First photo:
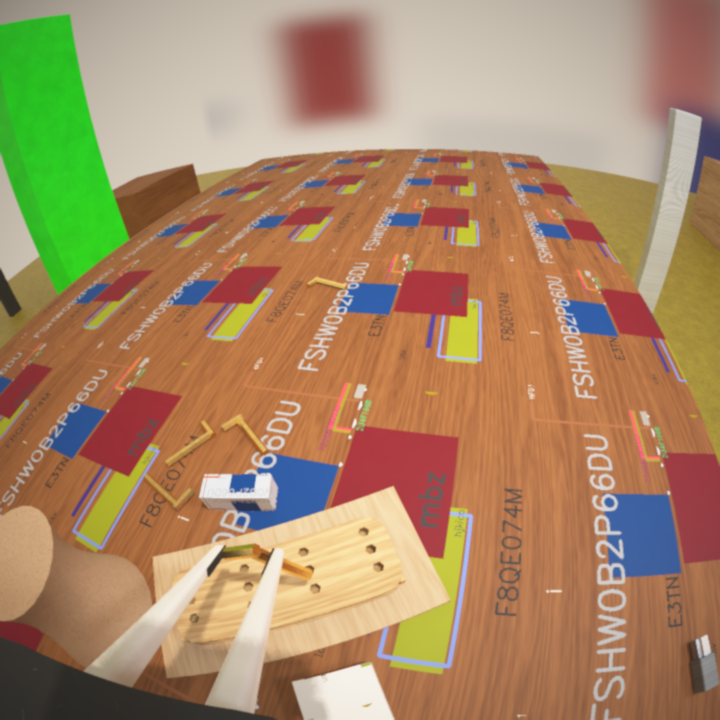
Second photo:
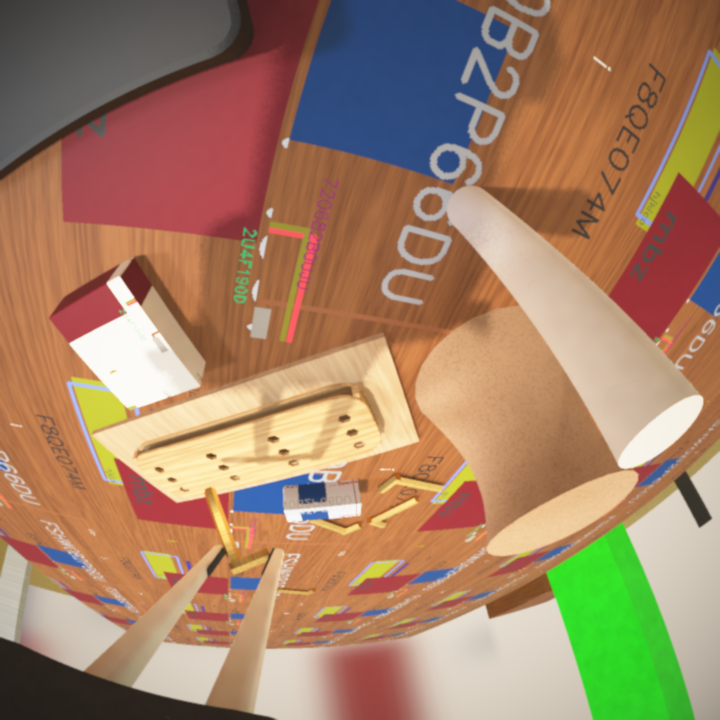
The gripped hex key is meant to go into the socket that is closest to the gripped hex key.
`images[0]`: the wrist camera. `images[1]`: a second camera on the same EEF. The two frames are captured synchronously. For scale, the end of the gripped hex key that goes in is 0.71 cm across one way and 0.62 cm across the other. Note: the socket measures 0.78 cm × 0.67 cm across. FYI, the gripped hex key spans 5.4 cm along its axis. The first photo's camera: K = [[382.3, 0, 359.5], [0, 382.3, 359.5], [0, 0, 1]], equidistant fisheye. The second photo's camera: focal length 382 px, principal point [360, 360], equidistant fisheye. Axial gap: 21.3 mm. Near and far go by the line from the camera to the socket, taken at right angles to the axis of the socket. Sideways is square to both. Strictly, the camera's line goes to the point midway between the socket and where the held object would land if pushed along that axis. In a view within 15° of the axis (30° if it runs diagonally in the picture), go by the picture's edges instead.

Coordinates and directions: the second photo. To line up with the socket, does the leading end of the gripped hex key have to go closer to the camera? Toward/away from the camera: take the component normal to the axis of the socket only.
Yes
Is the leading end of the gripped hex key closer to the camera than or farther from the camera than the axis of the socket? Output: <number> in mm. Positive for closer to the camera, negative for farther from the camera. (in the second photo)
-3
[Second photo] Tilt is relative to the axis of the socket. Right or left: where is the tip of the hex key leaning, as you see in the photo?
left
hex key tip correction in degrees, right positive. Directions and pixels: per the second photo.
19.2
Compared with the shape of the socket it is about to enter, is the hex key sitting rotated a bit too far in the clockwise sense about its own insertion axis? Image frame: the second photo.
Yes
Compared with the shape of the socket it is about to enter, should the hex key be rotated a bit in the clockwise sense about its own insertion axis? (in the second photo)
No
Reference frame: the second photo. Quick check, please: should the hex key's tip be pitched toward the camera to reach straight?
Yes
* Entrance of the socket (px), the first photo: [315, 588]
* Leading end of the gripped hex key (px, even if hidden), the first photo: [308, 574]
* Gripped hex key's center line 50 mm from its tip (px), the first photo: [251, 551]
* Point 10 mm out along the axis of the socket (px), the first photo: [311, 584]
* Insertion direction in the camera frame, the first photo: [0.09, 0.75, 0.66]
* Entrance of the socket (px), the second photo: [211, 456]
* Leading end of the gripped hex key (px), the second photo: [209, 490]
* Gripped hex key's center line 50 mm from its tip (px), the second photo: [237, 565]
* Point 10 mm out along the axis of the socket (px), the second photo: [209, 470]
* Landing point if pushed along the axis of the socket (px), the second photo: [212, 459]
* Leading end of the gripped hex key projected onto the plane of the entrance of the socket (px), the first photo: [315, 584]
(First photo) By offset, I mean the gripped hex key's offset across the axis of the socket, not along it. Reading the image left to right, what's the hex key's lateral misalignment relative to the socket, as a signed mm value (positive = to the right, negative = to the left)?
+2 mm
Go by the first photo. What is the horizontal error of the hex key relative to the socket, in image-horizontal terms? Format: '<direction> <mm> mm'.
right 2 mm
